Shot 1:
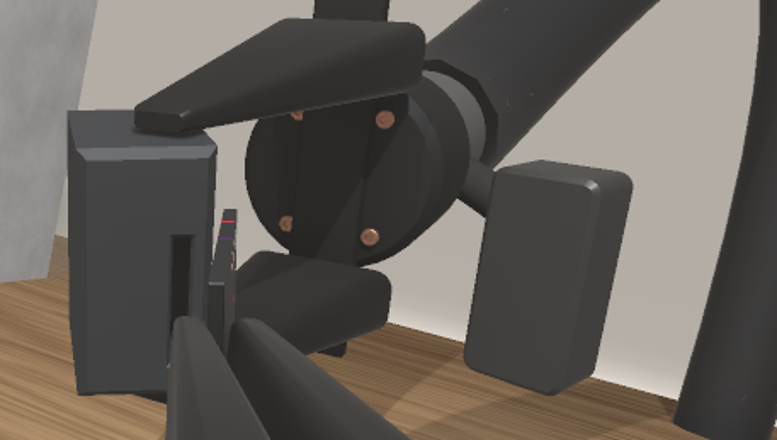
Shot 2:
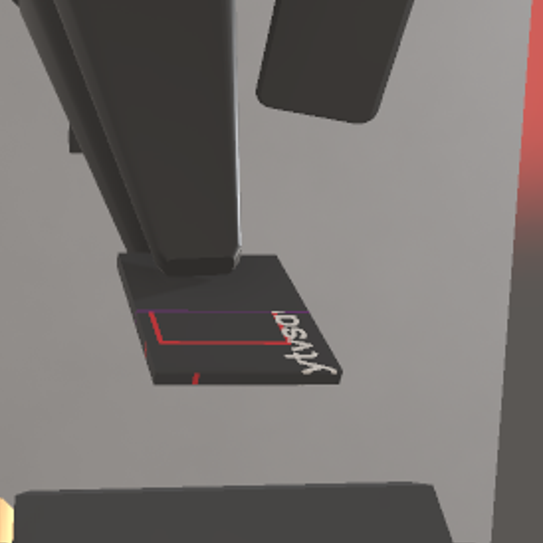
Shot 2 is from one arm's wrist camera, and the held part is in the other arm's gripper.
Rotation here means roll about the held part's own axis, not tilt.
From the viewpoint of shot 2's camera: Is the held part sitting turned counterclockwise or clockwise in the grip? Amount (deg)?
clockwise, 5°
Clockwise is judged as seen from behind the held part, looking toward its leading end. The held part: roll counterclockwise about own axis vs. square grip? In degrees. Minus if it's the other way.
5
